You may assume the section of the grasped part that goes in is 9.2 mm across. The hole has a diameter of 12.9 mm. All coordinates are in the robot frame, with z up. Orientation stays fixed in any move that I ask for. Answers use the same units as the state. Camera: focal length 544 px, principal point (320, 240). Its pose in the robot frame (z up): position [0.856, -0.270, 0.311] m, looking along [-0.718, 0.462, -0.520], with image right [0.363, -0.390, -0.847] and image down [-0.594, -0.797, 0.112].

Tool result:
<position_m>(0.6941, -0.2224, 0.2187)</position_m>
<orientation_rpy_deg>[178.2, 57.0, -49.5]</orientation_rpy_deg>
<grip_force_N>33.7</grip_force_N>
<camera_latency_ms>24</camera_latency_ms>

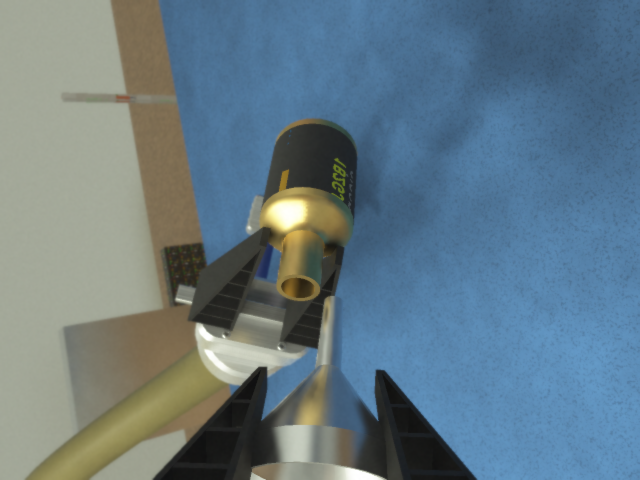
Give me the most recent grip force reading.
33.7 N
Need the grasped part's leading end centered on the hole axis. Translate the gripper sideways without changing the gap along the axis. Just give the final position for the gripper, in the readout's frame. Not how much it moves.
(0.6950, -0.2150, 0.2318)
